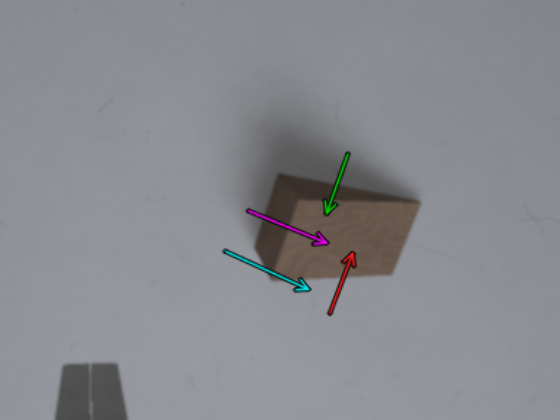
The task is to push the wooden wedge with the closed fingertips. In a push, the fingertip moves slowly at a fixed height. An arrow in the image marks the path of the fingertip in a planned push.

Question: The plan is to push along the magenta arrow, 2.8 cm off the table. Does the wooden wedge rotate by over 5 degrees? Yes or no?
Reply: No

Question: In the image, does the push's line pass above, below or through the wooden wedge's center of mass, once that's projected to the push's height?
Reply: Through it

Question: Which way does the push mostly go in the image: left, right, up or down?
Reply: right
